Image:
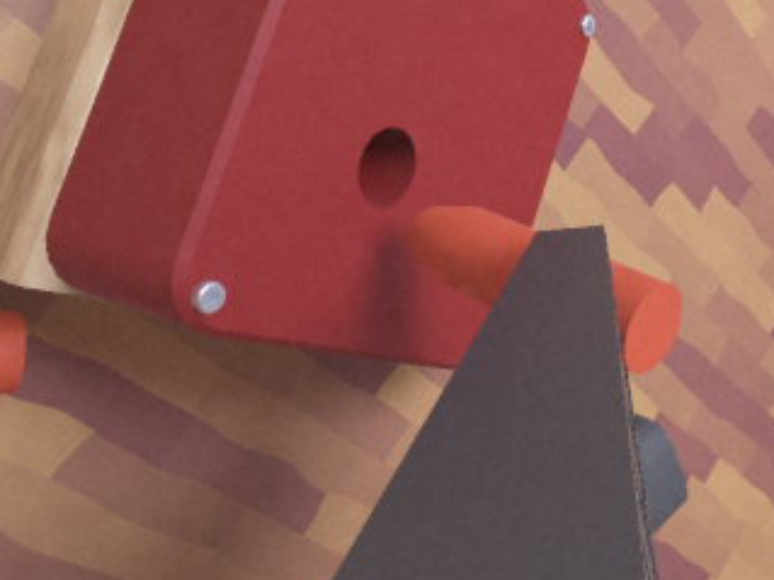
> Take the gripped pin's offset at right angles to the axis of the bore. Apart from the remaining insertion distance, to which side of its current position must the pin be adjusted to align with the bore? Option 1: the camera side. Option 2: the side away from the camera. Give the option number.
1
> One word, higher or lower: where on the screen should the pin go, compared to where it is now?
higher
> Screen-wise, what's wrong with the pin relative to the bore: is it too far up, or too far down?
It's too far down on the screen.
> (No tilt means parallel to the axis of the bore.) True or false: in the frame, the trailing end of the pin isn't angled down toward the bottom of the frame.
False
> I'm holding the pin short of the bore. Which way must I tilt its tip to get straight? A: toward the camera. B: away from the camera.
A
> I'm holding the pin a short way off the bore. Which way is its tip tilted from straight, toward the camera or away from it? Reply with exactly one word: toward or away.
away
